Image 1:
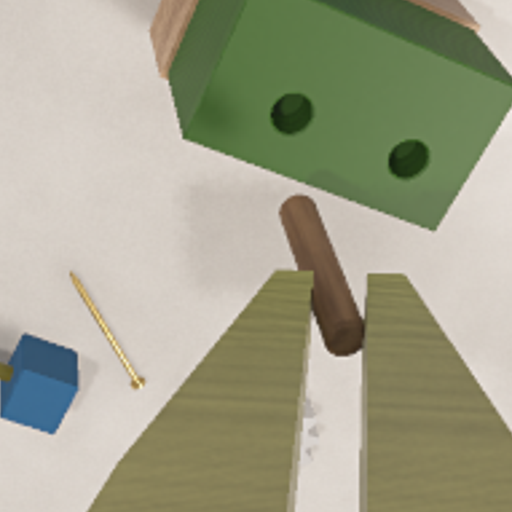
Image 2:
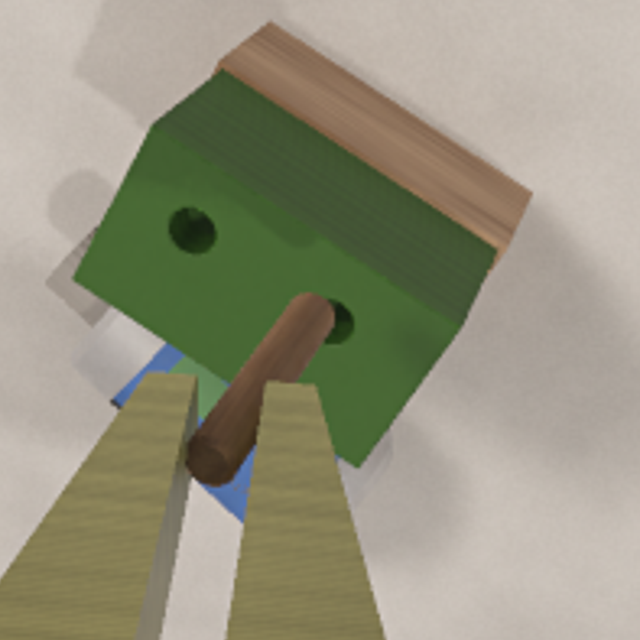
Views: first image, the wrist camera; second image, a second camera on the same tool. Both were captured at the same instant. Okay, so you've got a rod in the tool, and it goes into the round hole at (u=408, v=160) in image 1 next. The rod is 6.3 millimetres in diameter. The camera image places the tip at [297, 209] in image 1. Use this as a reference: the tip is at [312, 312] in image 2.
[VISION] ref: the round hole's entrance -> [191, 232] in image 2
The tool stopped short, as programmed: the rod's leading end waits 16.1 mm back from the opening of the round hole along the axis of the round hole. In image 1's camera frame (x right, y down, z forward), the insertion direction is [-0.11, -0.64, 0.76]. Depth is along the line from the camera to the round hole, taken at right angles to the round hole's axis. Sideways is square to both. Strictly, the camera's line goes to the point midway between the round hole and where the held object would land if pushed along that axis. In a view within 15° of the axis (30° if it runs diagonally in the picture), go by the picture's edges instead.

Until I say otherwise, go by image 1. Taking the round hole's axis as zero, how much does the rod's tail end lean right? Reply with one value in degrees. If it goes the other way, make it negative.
0
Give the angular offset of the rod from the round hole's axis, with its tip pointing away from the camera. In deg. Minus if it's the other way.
0
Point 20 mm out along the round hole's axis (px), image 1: [439, 213]
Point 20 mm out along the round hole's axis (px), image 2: [136, 288]
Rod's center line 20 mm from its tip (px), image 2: [264, 382]
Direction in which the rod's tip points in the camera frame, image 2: [0.31, -0.43, 0.85]
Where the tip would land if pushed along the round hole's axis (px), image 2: [346, 265]
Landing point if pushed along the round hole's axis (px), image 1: [280, 166]
